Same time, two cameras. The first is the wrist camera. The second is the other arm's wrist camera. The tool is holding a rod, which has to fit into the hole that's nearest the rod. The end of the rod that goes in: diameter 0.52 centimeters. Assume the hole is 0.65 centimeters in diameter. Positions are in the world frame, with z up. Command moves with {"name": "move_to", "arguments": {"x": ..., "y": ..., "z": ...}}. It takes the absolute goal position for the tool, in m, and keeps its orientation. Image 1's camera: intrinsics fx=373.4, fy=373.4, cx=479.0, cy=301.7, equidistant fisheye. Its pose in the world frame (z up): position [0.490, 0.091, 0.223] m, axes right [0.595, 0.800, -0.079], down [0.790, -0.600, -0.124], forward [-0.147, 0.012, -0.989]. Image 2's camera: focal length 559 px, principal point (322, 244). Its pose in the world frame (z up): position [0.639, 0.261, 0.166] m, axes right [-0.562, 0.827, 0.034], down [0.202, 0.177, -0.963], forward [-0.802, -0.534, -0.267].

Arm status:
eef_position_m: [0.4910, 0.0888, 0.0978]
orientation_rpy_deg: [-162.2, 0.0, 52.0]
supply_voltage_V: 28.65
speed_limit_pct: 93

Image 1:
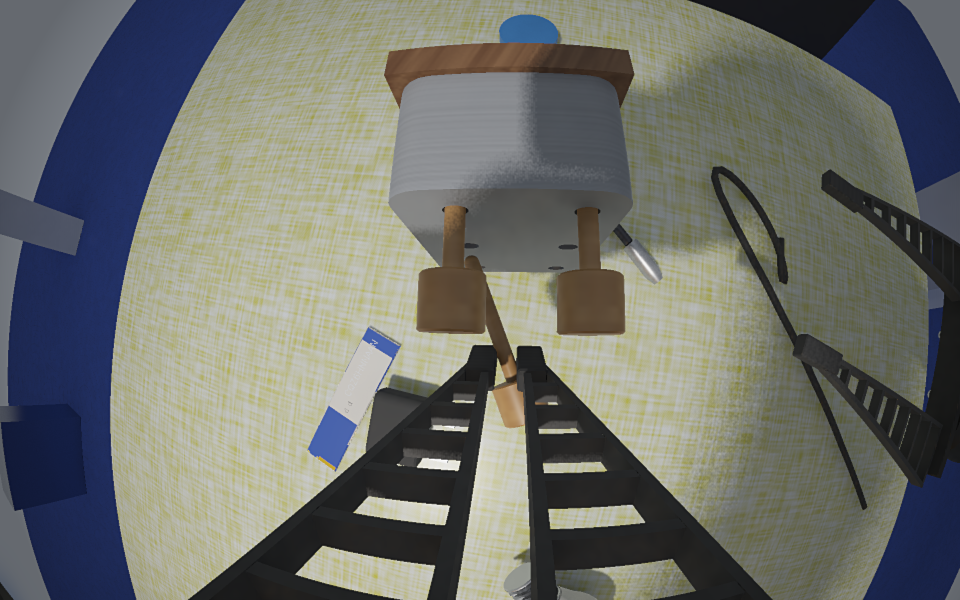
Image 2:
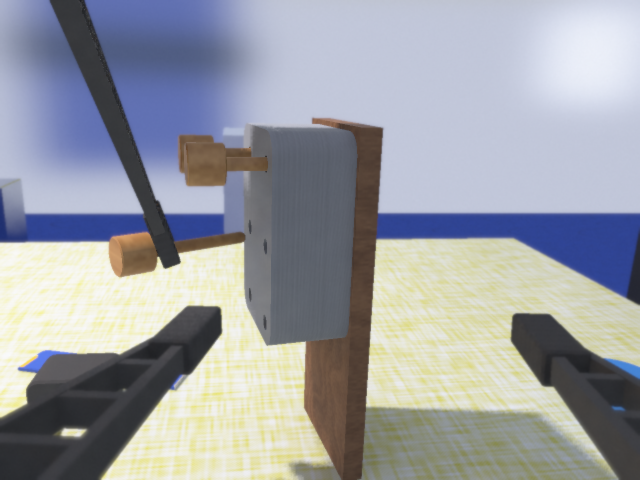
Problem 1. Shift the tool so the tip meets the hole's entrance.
{"name": "move_to", "arguments": {"x": 0.4895, "y": 0.0905, "z": 0.1023}}
